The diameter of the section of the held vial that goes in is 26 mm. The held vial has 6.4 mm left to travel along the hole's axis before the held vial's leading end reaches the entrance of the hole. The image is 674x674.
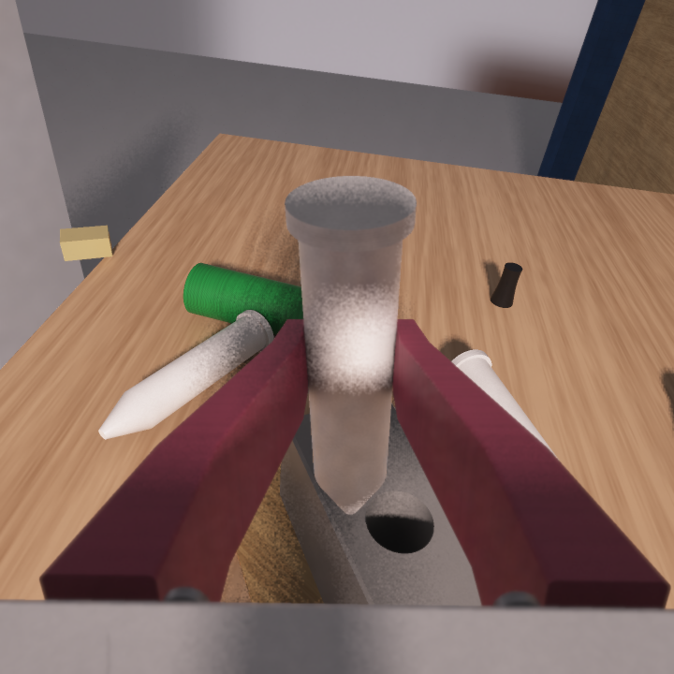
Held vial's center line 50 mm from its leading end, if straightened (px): [367, 419]
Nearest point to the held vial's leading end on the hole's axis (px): [402, 511]
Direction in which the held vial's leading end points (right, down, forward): [0.02, 0.79, 0.62]
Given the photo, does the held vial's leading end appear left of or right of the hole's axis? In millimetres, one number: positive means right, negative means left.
-19.8
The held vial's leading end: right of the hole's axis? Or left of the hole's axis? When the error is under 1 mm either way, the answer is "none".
Left
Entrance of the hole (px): [399, 520]
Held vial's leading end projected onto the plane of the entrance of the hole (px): [348, 516]
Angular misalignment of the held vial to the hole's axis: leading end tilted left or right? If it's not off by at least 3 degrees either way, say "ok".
Right
